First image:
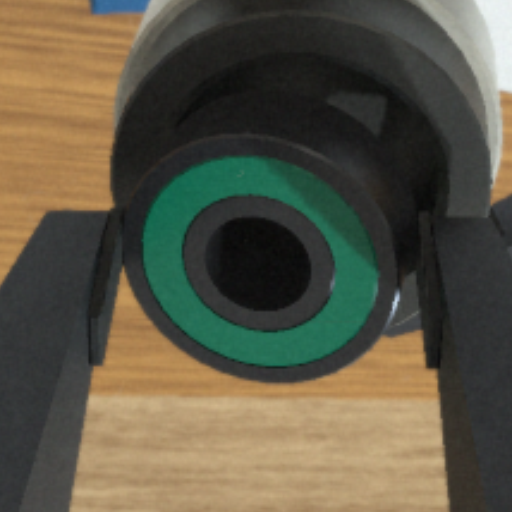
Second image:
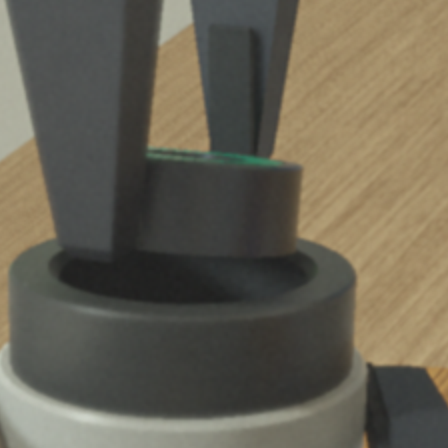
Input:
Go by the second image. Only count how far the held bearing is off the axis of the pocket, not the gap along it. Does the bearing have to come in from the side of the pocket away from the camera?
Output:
Yes

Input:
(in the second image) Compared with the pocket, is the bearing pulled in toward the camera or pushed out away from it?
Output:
Pushed out

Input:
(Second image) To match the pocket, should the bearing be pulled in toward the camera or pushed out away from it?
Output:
Pulled in

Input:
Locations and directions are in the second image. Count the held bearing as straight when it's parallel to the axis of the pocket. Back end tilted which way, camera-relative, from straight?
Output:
Away from the camera.

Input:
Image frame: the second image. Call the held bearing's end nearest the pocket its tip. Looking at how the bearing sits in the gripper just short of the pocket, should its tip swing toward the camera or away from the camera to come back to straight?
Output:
Its tip should swing 8° away from the camera.

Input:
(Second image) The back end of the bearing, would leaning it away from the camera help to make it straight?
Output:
No

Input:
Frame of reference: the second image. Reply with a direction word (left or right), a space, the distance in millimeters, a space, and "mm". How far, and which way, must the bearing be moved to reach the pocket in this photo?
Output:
right 0.9 mm

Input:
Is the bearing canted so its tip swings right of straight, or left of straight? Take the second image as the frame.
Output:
Left

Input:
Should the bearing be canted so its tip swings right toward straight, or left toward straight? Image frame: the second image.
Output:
Right
